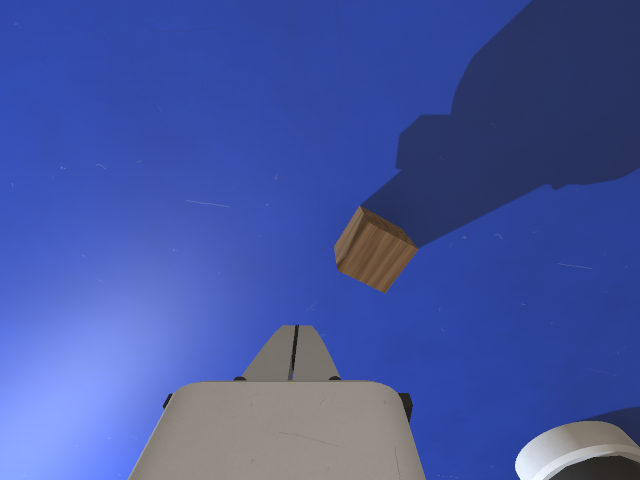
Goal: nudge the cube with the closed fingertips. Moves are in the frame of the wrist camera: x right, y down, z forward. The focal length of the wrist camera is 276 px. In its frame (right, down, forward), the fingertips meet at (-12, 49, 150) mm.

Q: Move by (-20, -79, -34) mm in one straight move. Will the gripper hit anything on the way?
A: No.
